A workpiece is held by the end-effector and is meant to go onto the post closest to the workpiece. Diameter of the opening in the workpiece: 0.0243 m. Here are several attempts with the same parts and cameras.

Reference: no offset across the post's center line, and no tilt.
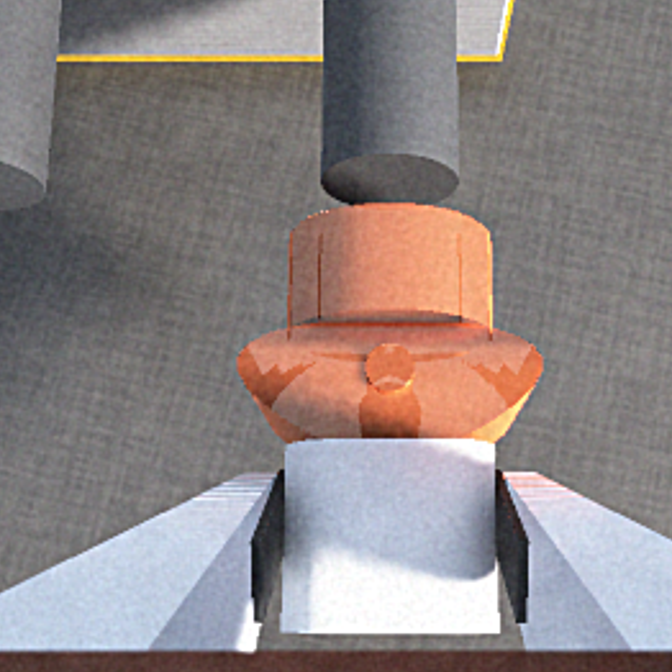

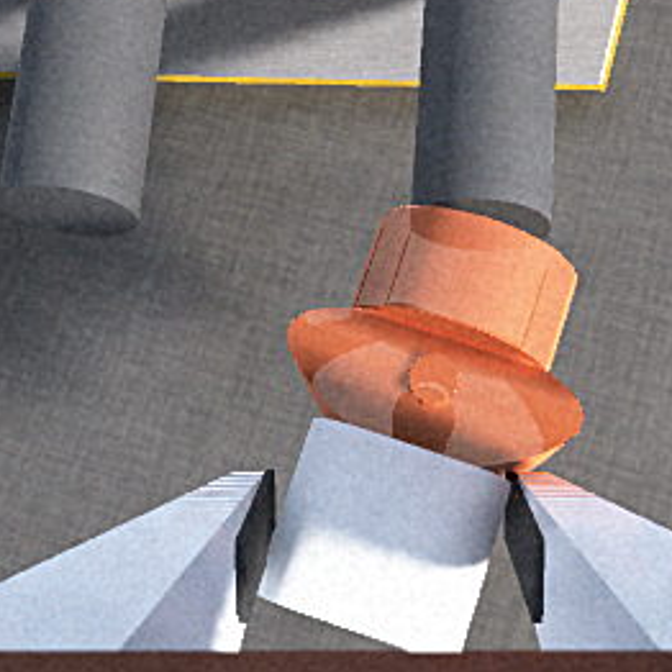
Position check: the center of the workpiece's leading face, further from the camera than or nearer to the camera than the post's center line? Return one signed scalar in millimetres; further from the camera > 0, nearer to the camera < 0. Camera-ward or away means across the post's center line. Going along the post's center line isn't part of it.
0.0
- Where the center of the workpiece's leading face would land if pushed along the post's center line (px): (479,226)
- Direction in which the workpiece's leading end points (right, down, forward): [0.32, -0.93, 0.18]
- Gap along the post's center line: 4.5 mm

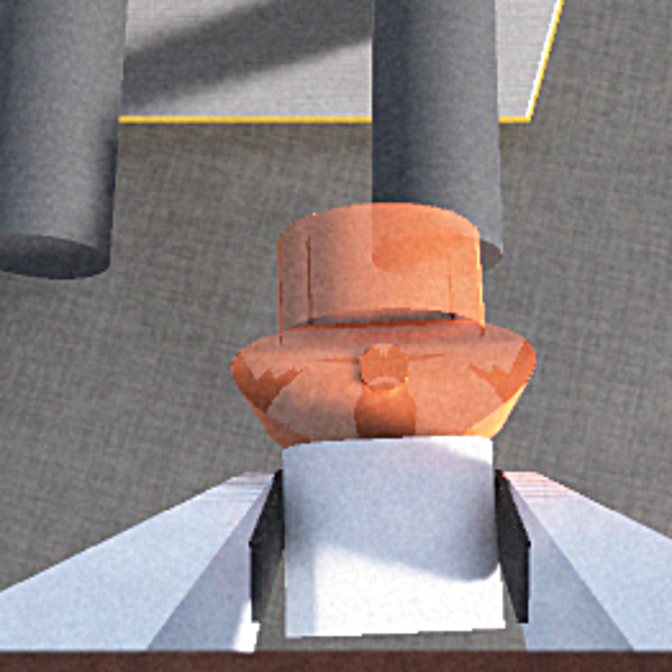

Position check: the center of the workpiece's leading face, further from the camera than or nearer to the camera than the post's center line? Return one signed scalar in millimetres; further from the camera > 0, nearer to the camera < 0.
-12.7
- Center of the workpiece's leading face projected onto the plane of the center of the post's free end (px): (377,233)
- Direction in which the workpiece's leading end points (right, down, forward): [-0.04, -0.97, 0.24]
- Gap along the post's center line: 1.5 mm

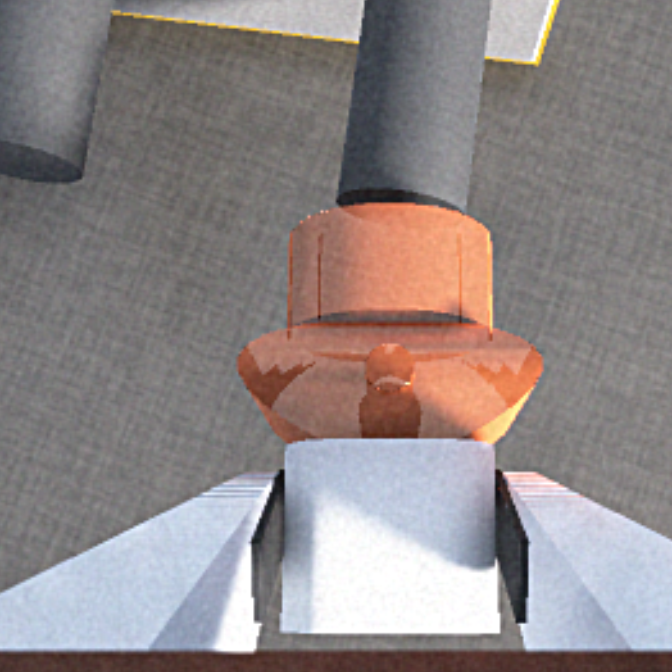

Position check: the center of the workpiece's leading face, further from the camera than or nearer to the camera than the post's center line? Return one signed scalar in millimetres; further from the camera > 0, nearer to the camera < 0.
-13.6
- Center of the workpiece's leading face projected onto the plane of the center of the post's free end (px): (397,186)
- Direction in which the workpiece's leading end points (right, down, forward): [0.00, -0.97, 0.23]
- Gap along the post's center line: 9.7 mm
